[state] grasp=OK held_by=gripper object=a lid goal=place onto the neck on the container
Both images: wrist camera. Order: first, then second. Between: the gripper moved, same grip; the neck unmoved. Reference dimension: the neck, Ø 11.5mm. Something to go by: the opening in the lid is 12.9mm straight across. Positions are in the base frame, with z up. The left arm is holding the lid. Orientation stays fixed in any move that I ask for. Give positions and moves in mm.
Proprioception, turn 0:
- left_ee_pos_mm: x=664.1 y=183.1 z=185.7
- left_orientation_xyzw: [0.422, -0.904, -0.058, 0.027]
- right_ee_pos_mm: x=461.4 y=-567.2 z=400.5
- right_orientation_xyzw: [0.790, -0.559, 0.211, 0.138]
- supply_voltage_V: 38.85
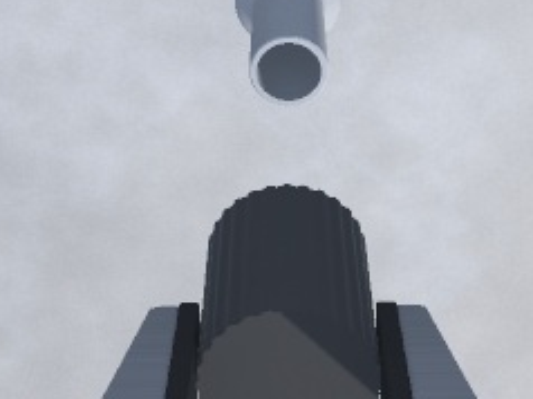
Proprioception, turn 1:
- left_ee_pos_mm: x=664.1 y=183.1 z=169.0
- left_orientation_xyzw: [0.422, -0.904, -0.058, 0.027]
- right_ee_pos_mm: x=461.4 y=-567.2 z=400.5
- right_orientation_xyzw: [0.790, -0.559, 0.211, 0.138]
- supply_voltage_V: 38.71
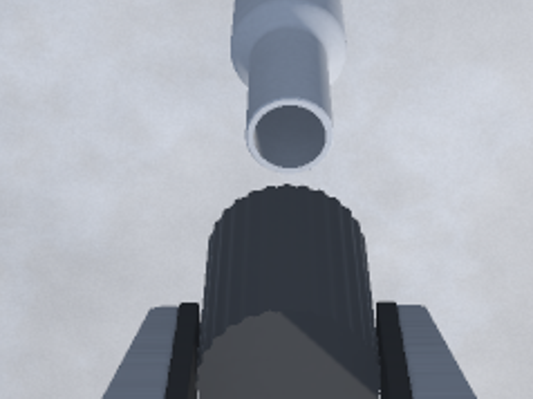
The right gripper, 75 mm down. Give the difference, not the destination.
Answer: x=0.0 y=0.0 z=-75.0
